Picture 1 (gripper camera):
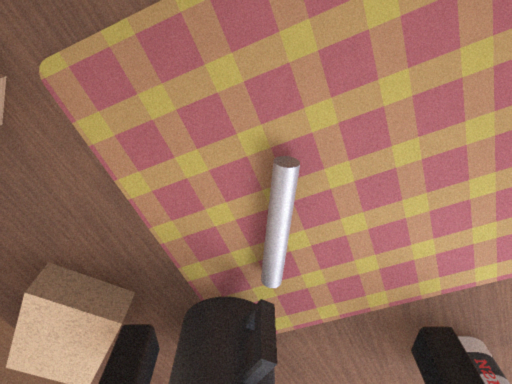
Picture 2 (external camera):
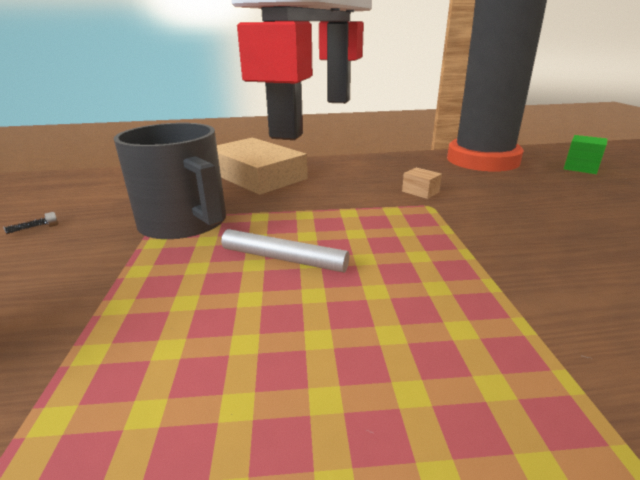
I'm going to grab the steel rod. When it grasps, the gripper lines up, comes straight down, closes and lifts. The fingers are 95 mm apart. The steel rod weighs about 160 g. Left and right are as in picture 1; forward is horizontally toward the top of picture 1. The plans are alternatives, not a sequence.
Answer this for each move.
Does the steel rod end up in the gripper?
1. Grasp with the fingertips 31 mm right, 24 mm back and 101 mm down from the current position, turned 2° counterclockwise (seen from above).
Yes.
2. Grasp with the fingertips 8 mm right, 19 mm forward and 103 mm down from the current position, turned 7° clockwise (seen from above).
Yes.
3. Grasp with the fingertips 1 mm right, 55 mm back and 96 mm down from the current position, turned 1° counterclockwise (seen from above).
No.
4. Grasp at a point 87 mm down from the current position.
No.
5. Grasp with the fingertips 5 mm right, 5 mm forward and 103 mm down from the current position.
Yes.
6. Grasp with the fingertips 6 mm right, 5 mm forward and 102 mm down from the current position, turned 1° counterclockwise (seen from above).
Yes.
